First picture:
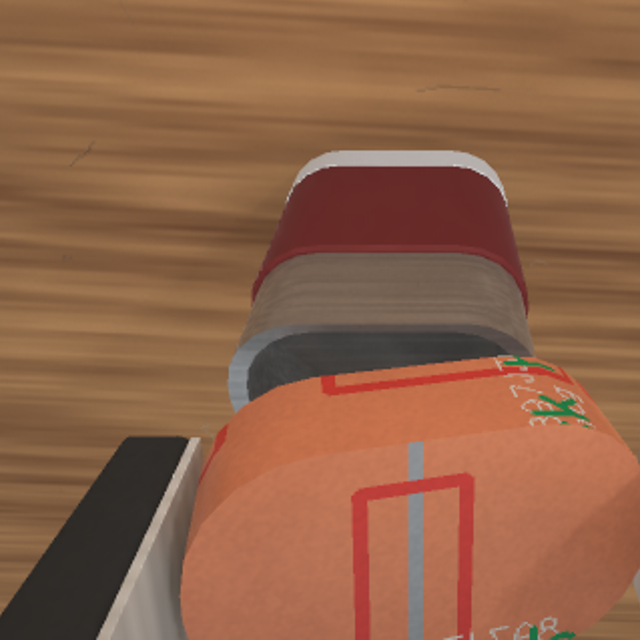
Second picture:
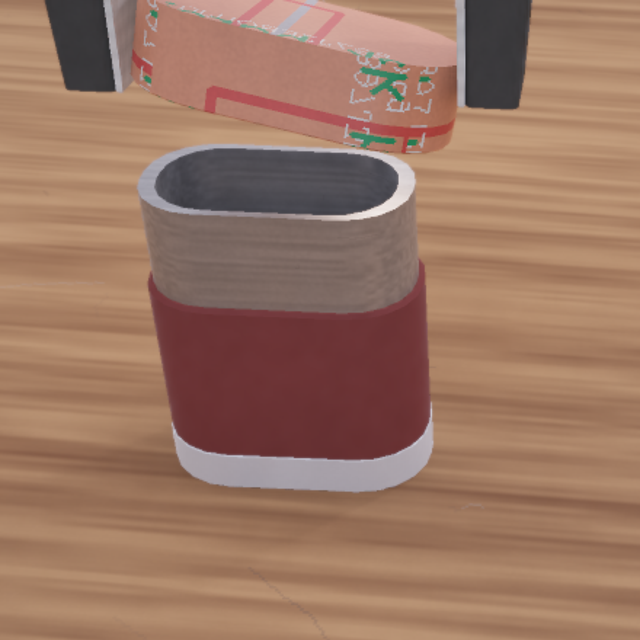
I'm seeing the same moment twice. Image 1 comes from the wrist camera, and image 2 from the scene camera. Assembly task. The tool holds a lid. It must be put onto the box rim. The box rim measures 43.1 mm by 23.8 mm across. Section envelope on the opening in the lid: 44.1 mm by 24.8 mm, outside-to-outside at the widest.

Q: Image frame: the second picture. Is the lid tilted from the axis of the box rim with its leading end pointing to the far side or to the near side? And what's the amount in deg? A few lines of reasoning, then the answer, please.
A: If it were straight, the lid would be seen about 66° from end-on
It's seen about 74° from end-on
Its rear end leans 74 - 66 = 8° to the far side, so its leading end points to the near side
Answer: Near side, 8°
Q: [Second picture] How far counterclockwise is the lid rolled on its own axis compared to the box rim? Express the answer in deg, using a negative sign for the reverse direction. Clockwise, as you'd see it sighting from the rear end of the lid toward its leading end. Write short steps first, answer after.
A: Across its leading end, its midline runs from [136, 67] to [450, 142]
Matched to the box rim, that would run from [136, 67] to [450, 141]
So it's rolled about 1° clockwise
Answer: -1
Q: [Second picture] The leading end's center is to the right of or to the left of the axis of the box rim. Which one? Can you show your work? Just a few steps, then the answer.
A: Leading end at [295, 105], box rim at [277, 180]
Gap along the axis ≈ 12.9 mm
Pushed straight on, it lands at [302, 181]
Its miss has a component of 24.4 px right
Scale that way ≈ 6.45 px/mm
Offset = 24.4 / 6.45 = 3.8 mm
Answer: Right
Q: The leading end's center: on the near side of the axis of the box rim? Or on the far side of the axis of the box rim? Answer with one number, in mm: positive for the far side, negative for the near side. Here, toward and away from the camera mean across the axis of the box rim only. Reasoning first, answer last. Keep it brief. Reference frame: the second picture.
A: The second picture: leading end at [295, 105], box rim at [277, 180]
The first picture: leading end at [410, 472], box rim at [384, 391]
Let g be the gap along the axis, d the offset away from the second picture's camera, and s the offset to the right in the second picture
s ≈ 3.8 mm
In the second picture it looks 11.1 mm out along the axis: 0.89 g + 0.46 d = 11.1
In the first picture it looks 8.9 mm out along the axis: 0.71 g - 0.67 d - 0.22 s = 8.9
Solving: g = 12.9 mm, d = -0.8 mm
Answer: -0.8
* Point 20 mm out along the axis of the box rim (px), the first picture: [374, 529]
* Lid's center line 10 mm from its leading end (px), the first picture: [427, 539]
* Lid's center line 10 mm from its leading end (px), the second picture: [304, 39]
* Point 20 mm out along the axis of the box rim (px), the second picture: [264, 59]
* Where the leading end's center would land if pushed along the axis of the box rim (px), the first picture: [412, 391]
